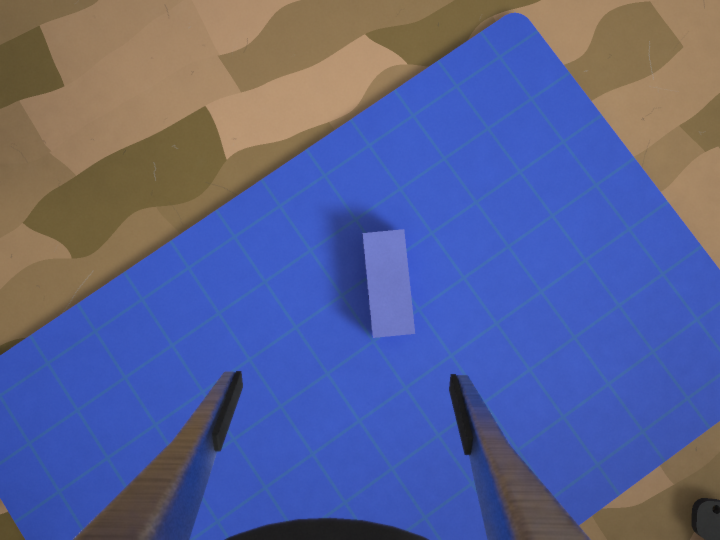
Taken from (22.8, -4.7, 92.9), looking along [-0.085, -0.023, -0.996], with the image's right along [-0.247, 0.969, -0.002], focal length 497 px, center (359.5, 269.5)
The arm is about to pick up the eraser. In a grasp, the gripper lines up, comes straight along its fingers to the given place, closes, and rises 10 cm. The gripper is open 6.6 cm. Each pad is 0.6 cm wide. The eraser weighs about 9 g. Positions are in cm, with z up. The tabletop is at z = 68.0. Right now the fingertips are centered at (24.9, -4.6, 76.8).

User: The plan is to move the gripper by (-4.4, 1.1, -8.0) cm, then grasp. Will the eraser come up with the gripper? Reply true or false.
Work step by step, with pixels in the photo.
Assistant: Open fingertips: (328, 274) and (463, 276)
Their height above the table: 0.8 cm
Way in: clear.
The fingers overlap it by 0.5 cm from their tips.
Width at the pads: 2.0 cm
Once gripped, the pads press on it head-on.
Weight: about 9 g
Center of mass: (388, 283)
The pads can hold that.
Answer: true

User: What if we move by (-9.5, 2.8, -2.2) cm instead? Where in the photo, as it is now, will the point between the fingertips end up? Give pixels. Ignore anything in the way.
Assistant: (481, 143)

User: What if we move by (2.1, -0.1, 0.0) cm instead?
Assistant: (326, 445)

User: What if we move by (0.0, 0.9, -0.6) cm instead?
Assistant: (372, 383)
